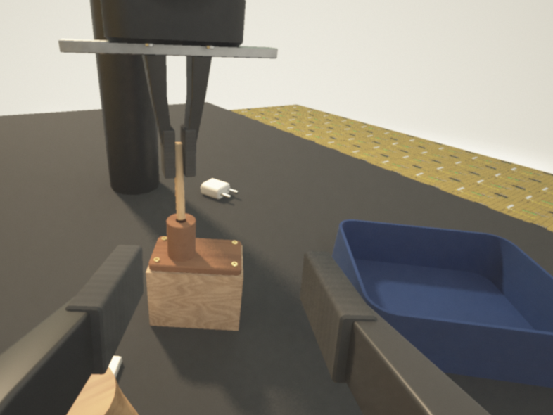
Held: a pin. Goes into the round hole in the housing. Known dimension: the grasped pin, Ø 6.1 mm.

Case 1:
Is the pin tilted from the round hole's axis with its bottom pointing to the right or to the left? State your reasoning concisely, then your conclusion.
Bottom at (181, 218)
50 mm back along its center line: (177, 152)
If it were straight, that would be at (180, 153)
The difference has a component of 2.2 px to the left
At about 1.51 px/mm, that's 2.2 / 1.51 = 1.5 mm
Its back end leans asin(1.5 / 50) = 2° that way, so its bottom points to the right
So: Right
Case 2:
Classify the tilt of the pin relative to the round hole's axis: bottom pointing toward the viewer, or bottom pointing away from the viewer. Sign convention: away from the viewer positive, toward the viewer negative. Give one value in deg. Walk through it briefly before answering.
Bottom at (181, 218)
50 mm back along its center line: (177, 152)
If it were straight, that would be at (180, 153)
The difference has a component of 1.5 px away from the viewer
At about 0.49 px/mm, that's 1.5 / 0.49 = 3.1 mm
Its back end leans asin(3.1 / 50) = 4° that way, so its bottom points toward the viewer
So: -4
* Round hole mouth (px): (181, 220)
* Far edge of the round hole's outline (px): (181, 217)
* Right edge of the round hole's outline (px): (186, 219)
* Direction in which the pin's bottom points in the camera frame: [-0.01, 0.92, 0.39]
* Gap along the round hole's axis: 1.7 mm
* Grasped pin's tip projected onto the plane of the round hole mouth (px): (181, 220)
